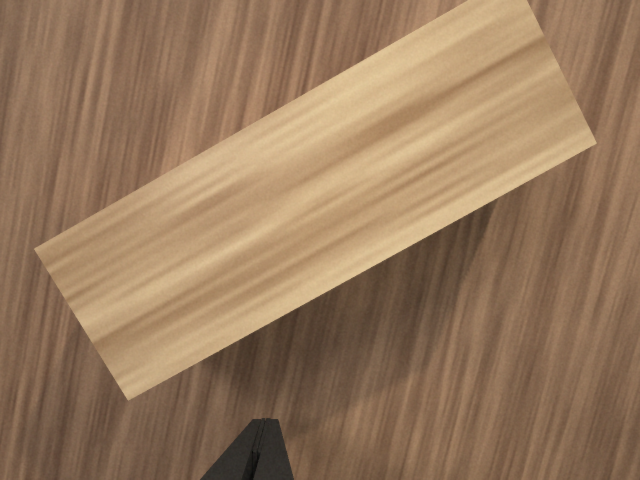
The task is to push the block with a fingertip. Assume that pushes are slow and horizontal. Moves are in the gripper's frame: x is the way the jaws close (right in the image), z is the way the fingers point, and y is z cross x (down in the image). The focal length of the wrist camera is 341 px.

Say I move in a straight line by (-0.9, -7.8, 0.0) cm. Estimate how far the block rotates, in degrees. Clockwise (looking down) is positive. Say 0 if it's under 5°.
28
